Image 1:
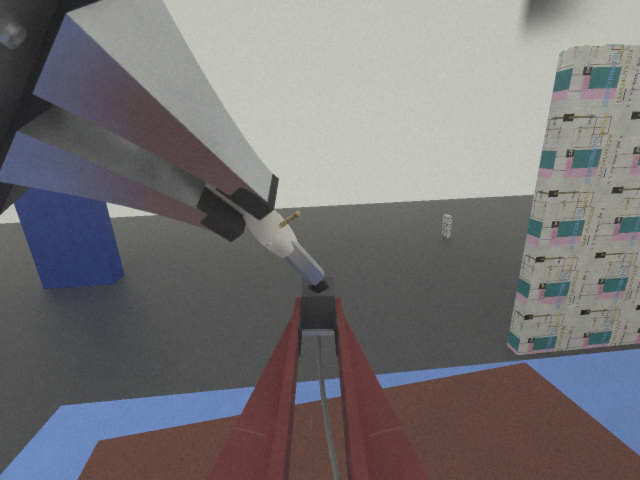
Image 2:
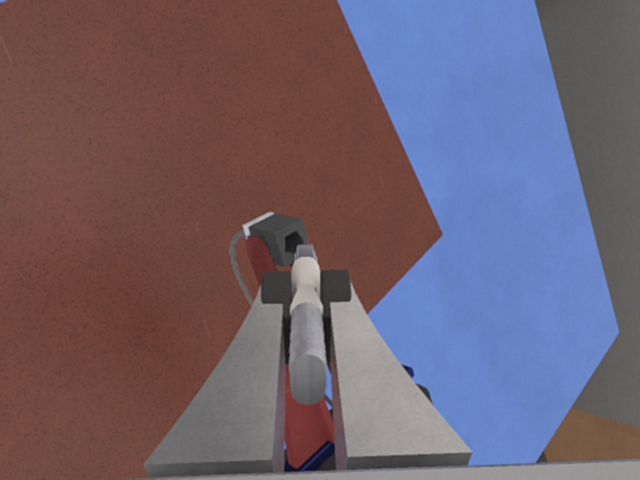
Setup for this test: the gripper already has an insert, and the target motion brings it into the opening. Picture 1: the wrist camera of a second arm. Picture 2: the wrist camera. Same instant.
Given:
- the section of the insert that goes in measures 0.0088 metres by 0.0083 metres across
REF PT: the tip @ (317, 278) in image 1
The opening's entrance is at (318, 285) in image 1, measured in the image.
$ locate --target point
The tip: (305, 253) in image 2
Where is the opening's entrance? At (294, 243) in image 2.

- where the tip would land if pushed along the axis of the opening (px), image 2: (295, 250)
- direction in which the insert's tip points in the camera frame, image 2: [-0.04, -0.31, 0.95]
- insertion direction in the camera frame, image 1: [0.00, 0.88, 0.48]
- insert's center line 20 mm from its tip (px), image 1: (286, 245)
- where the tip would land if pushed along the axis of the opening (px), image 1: (317, 290)
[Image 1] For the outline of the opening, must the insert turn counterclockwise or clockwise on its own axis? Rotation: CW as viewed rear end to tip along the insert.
counterclockwise
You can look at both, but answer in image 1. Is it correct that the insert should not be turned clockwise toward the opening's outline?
Yes
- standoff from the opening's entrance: 6 mm
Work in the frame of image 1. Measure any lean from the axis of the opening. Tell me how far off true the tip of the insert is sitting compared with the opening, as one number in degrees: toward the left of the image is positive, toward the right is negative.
-39°
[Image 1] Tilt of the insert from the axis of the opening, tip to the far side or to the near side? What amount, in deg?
near side, 6°
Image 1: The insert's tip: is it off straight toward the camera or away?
Toward, by 6°.
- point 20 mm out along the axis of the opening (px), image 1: (318, 246)
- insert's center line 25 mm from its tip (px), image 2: (305, 278)
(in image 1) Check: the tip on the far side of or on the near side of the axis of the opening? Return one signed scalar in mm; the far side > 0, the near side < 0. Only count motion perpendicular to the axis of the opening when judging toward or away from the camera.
-3
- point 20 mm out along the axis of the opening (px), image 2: (328, 252)
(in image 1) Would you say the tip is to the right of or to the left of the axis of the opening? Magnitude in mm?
0 mm
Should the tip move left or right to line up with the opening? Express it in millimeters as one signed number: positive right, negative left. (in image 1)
0
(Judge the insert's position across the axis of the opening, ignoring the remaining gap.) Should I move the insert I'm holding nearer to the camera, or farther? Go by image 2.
I should move it nearer.
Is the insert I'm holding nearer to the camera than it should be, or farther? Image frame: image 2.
It's farther than it should be.
